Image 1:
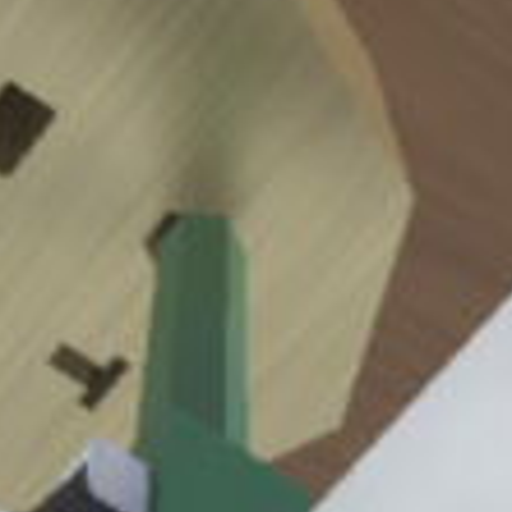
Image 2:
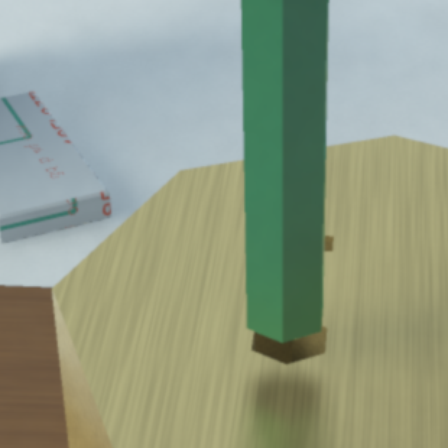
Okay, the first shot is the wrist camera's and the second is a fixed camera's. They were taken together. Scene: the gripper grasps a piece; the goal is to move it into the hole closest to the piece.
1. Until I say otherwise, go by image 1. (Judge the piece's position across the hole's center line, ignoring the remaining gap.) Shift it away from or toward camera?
Away
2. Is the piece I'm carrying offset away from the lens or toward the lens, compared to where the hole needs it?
It's offset toward the lens.
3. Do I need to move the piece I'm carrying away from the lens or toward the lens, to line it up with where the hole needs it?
I need to move it away from the lens.
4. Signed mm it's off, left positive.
-2.3 mm
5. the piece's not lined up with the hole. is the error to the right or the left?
to the right
